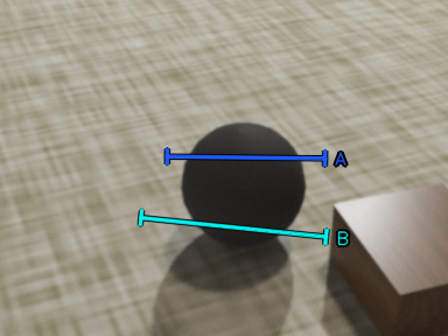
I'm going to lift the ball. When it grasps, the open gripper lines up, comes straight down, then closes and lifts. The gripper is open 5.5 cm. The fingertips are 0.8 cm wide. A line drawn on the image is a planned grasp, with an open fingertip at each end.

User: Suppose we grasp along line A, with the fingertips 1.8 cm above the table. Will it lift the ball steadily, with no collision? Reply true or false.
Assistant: false
